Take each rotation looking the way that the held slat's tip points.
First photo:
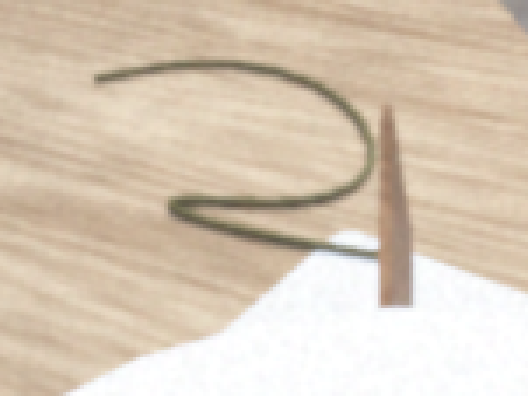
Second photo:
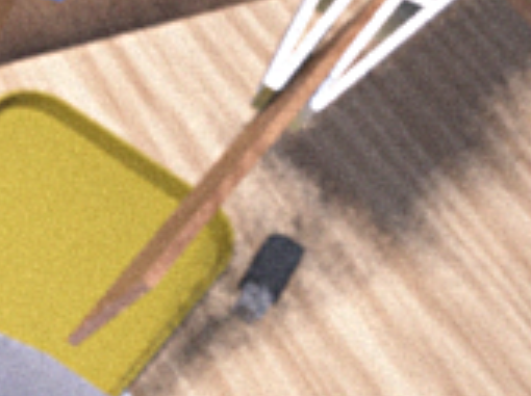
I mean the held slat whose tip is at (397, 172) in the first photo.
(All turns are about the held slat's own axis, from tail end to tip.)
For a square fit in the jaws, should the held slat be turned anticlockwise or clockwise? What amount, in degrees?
clockwise, 7 degrees
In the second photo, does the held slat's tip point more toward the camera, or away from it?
toward
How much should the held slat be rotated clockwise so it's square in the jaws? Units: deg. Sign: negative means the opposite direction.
+7
